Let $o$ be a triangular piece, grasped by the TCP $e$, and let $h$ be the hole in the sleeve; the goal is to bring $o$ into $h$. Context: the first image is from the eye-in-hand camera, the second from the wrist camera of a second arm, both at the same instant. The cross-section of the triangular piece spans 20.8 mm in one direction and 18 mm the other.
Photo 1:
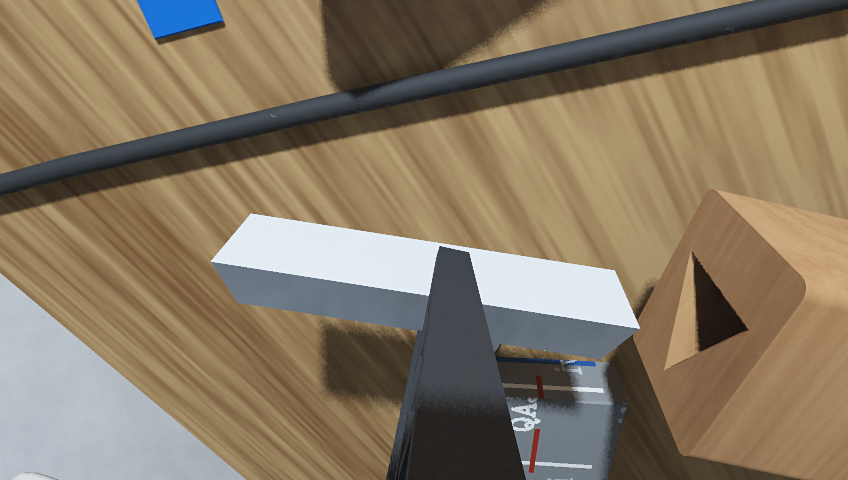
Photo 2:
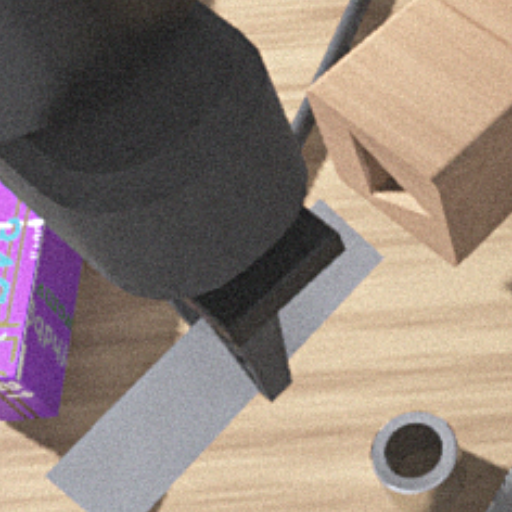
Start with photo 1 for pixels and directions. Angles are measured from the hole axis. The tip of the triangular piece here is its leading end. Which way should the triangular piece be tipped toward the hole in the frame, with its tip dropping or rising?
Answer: dropping

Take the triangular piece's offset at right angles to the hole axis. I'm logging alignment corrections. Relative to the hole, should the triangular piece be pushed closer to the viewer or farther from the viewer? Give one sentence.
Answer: It should be pushed closer to the viewer.

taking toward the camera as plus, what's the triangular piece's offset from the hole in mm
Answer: -1.7 mm

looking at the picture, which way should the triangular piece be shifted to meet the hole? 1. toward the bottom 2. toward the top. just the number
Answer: 2

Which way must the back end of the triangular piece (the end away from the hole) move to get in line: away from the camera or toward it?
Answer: Toward it

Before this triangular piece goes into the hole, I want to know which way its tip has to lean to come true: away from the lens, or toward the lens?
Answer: Away from the lens

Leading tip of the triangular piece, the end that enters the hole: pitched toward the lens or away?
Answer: Toward the lens
